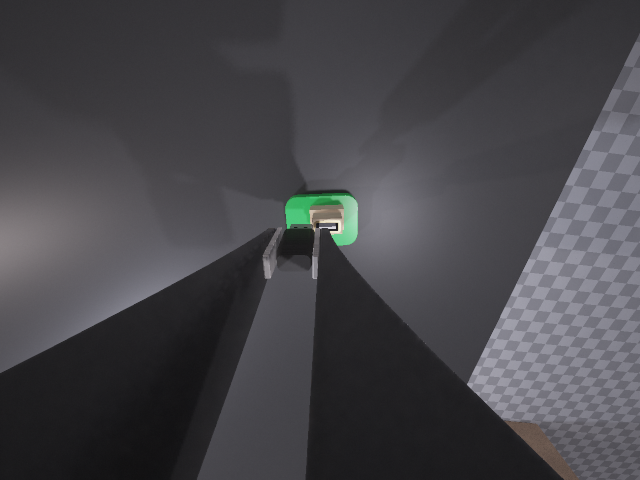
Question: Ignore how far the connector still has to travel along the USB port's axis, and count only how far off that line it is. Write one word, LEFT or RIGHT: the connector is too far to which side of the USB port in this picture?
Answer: LEFT
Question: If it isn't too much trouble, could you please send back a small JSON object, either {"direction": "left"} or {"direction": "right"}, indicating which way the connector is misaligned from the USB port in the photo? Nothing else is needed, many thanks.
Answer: {"direction": "left"}
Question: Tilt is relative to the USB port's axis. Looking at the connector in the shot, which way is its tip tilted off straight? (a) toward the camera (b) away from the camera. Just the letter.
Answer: a
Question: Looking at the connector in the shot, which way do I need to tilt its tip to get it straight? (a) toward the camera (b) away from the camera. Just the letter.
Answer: b
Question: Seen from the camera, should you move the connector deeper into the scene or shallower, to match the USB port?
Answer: Shallower
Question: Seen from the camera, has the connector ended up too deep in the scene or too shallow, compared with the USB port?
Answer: Too deep
